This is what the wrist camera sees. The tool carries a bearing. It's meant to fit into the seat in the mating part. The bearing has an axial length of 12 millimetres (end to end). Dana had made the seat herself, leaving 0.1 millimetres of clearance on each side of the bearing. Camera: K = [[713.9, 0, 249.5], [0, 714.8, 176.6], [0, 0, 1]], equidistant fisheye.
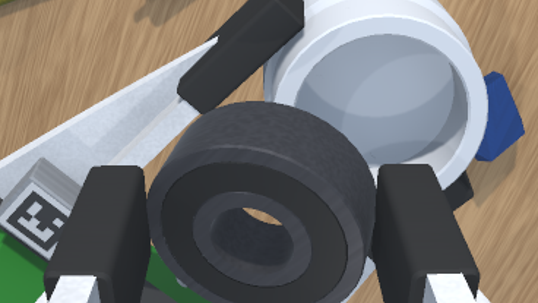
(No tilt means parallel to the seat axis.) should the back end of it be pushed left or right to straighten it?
right
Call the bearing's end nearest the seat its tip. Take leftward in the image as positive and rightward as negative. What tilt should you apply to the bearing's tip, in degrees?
17°
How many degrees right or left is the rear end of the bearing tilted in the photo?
17° left.
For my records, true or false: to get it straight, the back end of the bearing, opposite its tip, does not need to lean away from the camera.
True
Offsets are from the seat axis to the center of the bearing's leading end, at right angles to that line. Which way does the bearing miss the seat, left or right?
left
